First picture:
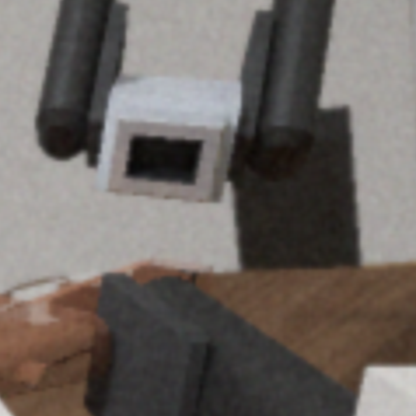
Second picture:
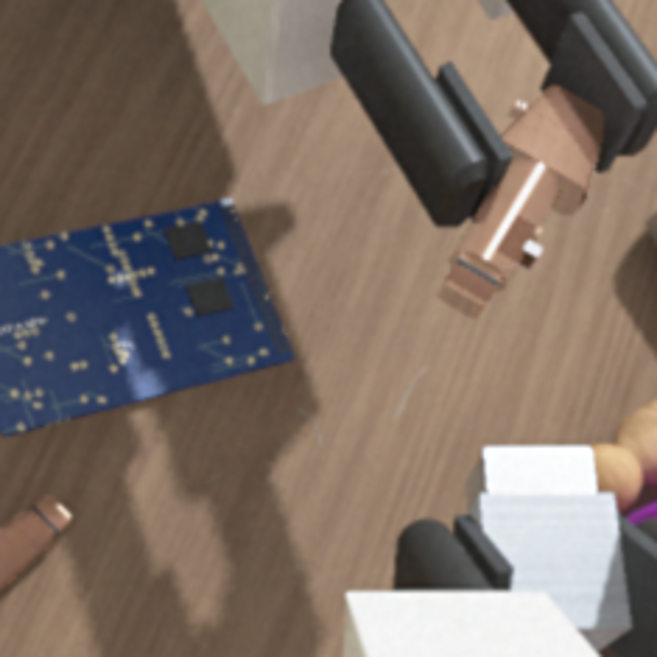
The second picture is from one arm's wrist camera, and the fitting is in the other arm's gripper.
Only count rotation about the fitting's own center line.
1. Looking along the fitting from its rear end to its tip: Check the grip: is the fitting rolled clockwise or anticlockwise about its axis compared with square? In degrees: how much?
10 deg anticlockwise
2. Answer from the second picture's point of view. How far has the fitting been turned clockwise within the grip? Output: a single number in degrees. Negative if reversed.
10
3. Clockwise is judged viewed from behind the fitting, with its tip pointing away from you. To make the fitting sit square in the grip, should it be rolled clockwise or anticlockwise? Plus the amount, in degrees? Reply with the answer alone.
10 deg clockwise
